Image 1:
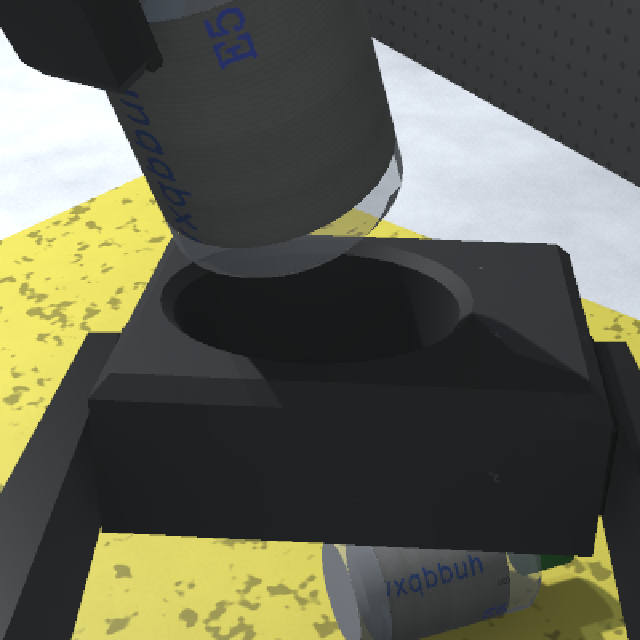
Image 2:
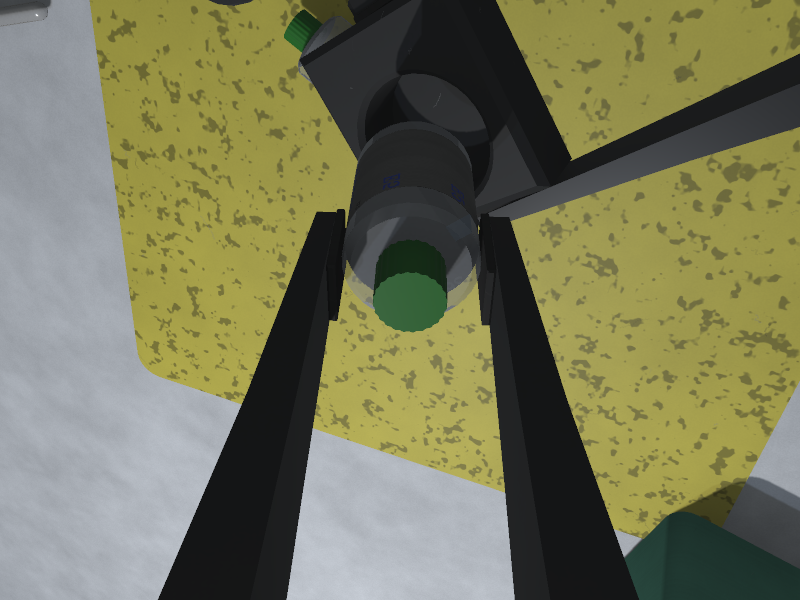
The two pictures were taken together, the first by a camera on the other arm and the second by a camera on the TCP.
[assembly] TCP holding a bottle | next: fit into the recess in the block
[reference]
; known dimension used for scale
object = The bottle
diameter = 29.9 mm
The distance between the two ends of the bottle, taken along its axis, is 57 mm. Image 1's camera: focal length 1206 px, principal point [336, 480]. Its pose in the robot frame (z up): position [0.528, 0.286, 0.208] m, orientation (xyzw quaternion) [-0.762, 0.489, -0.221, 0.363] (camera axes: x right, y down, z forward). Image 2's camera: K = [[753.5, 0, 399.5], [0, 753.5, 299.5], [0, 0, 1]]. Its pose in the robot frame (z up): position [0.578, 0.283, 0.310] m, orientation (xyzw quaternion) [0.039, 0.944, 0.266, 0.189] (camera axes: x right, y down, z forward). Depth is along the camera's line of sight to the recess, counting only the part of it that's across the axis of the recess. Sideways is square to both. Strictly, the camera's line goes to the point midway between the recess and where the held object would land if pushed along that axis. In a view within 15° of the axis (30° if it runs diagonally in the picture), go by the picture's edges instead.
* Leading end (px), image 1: [289, 203]
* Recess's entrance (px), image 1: [317, 294]
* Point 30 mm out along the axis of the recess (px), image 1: [318, 60]
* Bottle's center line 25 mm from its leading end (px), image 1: [227, 28]
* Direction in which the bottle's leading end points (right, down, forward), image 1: [0.24, 0.59, 0.77]
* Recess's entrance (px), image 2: [422, 144]
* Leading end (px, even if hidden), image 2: [414, 172]
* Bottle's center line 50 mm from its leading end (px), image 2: [410, 283]
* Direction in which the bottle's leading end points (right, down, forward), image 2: [0.03, -0.59, 0.80]
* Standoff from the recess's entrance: 13.1 mm
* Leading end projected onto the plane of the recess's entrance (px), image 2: [435, 152]
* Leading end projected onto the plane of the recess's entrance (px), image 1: [289, 300]

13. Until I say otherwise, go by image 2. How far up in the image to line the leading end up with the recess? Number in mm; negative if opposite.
3.9

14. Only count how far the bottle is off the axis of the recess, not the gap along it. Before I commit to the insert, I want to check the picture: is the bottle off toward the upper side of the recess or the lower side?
It's off toward the lower side in the picture.

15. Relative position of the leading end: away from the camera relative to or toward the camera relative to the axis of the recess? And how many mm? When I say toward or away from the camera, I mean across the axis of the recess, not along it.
Toward, 1.4 mm

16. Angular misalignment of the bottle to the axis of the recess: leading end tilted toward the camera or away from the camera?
Away

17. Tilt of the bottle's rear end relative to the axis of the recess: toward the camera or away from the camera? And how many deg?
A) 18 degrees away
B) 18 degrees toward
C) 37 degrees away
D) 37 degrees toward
B

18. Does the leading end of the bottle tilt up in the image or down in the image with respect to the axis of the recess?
Up

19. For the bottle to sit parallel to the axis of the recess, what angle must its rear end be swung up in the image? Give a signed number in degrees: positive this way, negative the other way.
19
